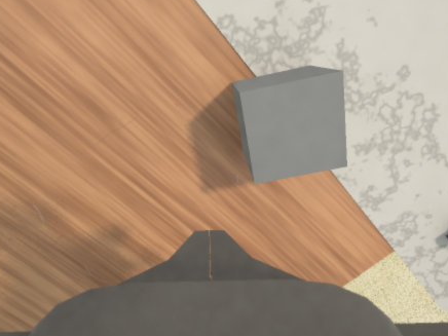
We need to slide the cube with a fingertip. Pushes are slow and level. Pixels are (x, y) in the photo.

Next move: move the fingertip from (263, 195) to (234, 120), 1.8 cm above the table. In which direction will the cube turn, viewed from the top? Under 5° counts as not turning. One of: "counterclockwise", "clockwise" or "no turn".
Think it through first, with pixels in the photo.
In the photo, it goes mostly up.
The center of mass is at (284, 120). Projected to the push's height, it's at (281, 117).
The push's line passes left of the center of mass.
Pushing up, left of the center of mass, turns it clockwise.
Answer: clockwise
